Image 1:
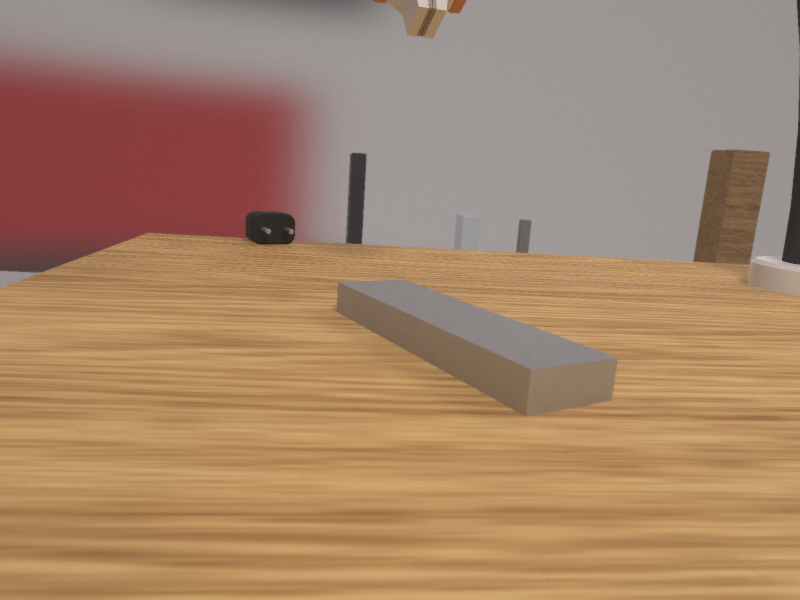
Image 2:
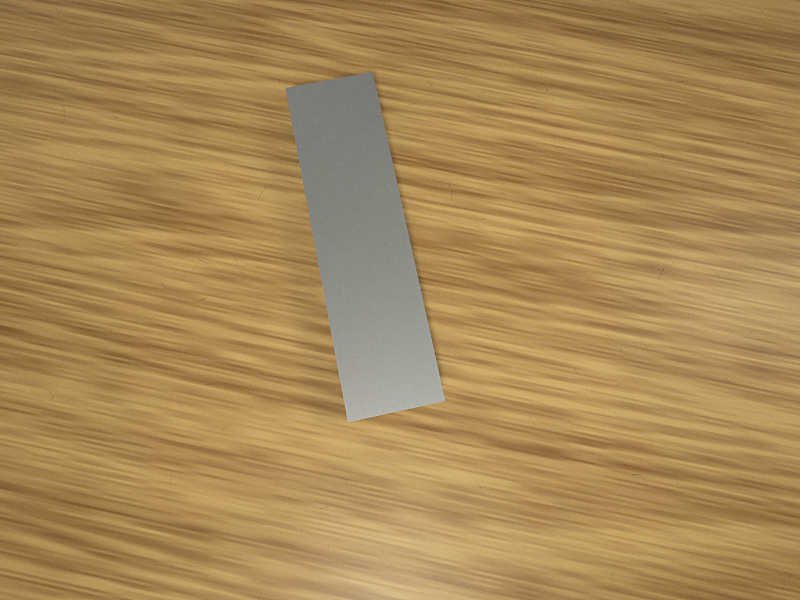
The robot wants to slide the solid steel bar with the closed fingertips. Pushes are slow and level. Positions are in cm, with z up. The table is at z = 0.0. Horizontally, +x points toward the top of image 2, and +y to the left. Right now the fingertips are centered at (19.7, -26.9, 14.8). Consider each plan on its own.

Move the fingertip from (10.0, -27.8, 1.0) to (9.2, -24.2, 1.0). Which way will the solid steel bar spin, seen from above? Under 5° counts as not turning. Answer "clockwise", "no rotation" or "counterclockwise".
counterclockwise

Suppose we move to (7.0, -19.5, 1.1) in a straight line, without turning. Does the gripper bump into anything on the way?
No

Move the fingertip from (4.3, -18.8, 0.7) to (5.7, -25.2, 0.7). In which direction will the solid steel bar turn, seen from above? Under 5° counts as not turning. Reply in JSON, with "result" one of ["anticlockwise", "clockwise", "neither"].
{"result": "anticlockwise"}

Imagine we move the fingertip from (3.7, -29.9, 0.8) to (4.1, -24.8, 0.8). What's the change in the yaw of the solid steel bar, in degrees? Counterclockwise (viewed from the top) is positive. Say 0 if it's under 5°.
-25

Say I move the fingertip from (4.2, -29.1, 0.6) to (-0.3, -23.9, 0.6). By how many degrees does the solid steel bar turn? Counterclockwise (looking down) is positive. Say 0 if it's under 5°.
-31

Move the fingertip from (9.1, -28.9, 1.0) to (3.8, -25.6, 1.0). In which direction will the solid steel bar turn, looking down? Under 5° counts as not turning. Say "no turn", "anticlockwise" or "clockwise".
clockwise

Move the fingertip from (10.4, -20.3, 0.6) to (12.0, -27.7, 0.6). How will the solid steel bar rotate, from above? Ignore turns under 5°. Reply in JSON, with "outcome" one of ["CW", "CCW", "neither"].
{"outcome": "CW"}

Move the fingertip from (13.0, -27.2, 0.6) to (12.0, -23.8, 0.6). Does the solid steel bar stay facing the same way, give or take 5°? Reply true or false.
false
